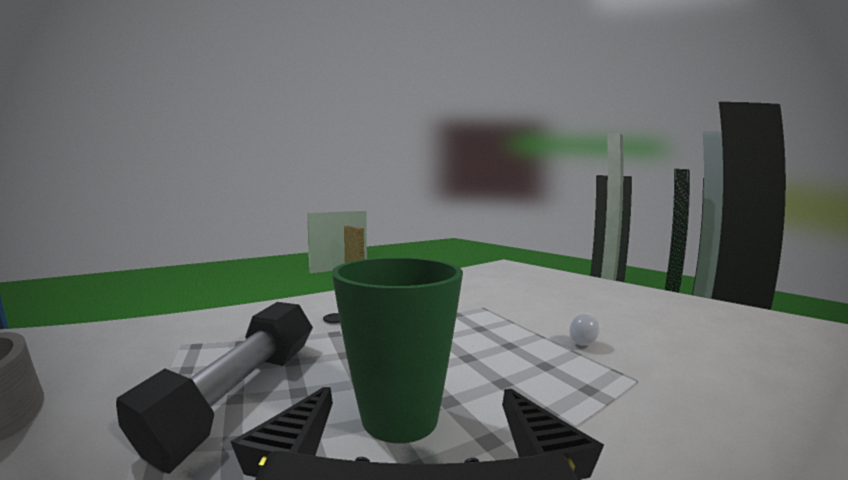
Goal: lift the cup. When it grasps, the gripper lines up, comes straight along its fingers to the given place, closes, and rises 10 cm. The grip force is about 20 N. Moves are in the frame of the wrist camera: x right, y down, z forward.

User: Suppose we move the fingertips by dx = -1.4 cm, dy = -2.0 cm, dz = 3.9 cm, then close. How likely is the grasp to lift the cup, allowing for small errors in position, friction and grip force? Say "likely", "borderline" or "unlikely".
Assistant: likely

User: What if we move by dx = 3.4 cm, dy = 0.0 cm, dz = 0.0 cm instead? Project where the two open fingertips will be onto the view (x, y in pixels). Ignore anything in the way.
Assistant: (400, 399) and (565, 390)

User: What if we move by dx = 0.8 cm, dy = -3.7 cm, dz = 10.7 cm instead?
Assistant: (375, 290) and (483, 291)
